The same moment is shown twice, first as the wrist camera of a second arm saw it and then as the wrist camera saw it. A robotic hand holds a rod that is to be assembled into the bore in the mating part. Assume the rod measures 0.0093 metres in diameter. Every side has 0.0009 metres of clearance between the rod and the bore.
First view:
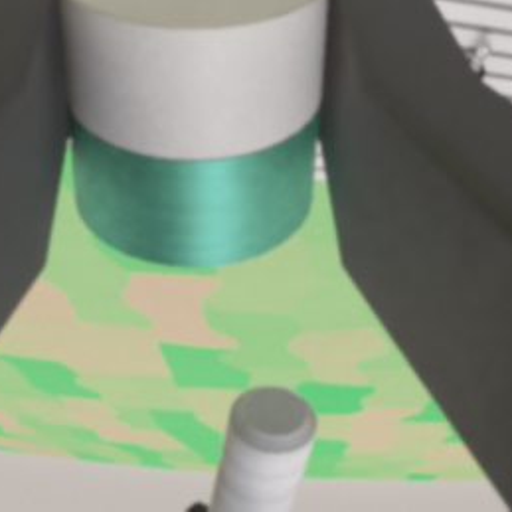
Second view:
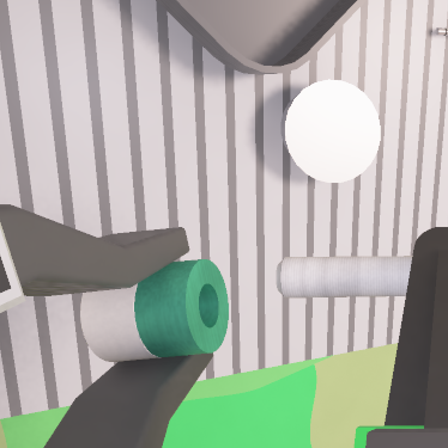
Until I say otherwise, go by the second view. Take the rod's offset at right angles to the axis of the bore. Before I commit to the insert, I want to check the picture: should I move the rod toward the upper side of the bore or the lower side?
Move it toward the lower side in the picture.
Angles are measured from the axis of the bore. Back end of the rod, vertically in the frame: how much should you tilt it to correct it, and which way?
5°, up
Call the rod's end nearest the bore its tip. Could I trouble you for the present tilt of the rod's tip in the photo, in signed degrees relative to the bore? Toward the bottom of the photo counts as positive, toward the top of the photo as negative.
-5°
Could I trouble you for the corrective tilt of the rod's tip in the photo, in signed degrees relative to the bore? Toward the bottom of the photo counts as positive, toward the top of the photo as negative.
+5°
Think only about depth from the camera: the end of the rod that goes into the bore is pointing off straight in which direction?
Toward the camera
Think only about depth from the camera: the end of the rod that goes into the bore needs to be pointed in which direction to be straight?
Away from the camera
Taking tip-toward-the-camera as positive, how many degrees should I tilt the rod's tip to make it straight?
-4 degrees
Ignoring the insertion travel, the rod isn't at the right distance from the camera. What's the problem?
It's too close to the camera.
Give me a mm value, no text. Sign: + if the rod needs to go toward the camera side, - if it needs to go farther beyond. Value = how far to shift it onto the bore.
-12.1
